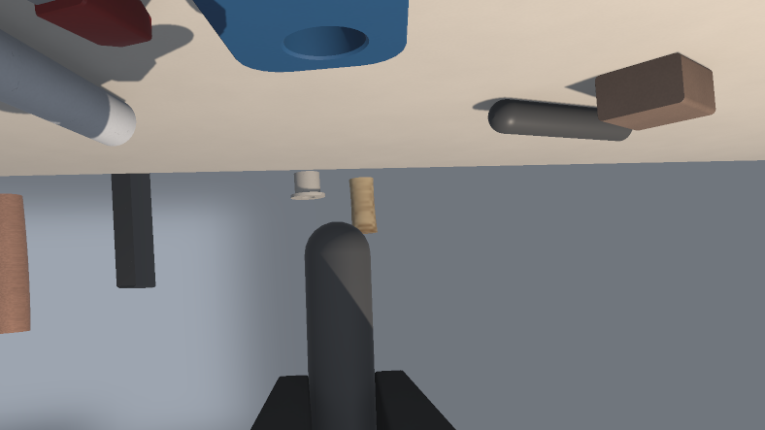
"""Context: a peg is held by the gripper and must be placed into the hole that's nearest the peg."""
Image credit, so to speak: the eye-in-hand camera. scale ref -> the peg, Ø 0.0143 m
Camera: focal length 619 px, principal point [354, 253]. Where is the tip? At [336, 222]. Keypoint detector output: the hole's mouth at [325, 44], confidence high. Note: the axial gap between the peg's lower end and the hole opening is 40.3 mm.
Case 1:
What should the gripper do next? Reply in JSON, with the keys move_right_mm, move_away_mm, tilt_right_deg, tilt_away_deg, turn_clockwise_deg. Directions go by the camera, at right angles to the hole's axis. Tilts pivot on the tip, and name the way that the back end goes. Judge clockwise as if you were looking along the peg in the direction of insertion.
{"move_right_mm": 0.0, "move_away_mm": 2.7, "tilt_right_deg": 2, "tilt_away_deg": 0, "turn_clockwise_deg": 0}
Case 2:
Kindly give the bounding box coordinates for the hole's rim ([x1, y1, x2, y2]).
[283, 27, 366, 58]
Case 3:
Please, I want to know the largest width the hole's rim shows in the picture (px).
82 px
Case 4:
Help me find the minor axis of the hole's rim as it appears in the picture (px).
31 px
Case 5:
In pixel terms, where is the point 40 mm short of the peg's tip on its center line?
[342, 408]
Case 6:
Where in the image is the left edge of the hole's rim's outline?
[284, 46]
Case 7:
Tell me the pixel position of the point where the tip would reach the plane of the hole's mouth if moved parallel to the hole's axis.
[324, 39]
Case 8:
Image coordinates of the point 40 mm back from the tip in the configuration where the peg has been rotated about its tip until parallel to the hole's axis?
[348, 407]
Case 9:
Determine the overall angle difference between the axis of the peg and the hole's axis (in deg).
2 deg
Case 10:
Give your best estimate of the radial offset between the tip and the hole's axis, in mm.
3 mm
